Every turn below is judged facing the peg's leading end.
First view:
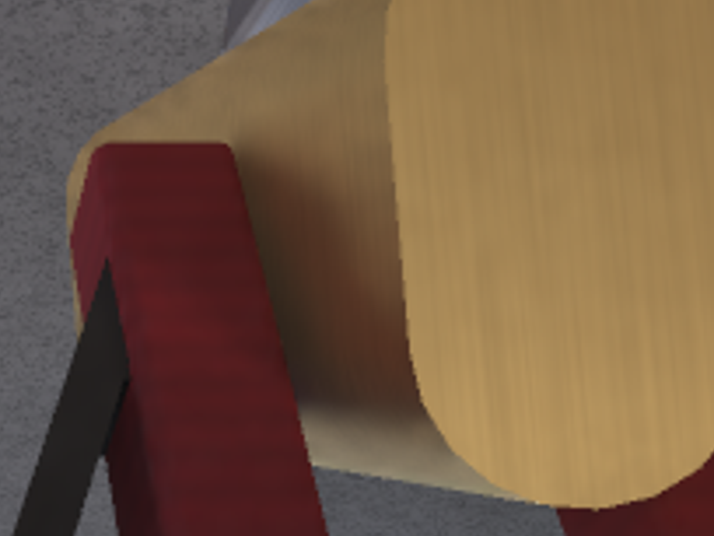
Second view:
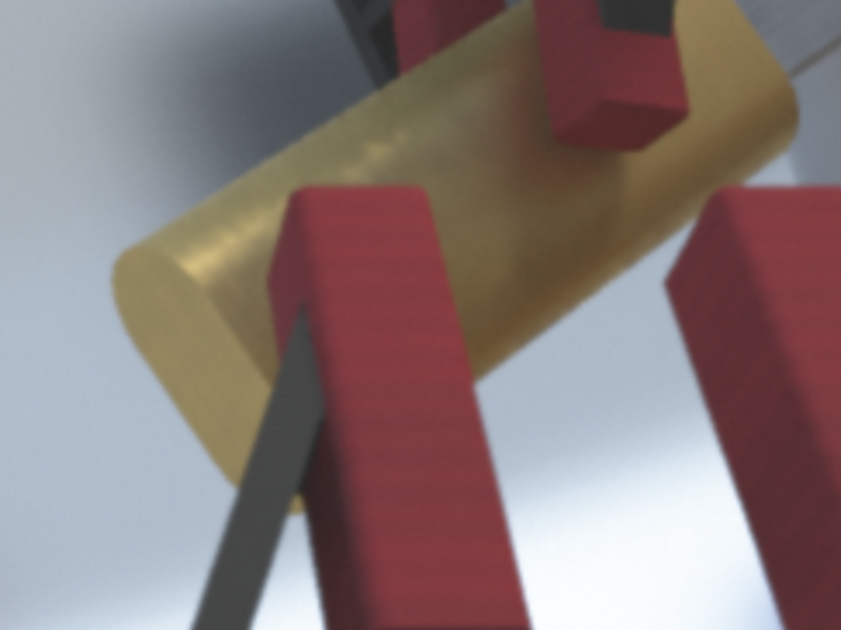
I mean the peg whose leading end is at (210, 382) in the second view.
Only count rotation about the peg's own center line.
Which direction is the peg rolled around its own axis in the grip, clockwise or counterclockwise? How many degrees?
4.5 degrees clockwise

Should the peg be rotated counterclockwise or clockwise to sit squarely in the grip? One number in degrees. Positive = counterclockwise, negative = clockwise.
4.5
